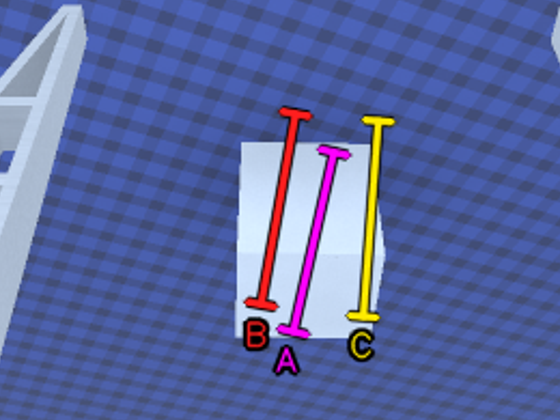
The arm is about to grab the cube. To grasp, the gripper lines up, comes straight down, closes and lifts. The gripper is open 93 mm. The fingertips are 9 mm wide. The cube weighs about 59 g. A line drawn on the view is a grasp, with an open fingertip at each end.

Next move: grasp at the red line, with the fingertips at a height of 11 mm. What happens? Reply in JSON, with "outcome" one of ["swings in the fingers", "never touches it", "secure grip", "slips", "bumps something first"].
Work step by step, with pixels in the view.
Open fingertips: [261, 304] and [295, 113]
Way in: clear.
The fingers overlap it by 30 mm from their tips.
Width at the pads: 41 mm
Once gripped, the pads press on it about 5° from head-on.
Weight: about 59 g
Center of mass: [304, 238], 8 mm horizontally from the middle of where it's gripped
The pads can hold that.
Answer: {"outcome": "secure grip"}
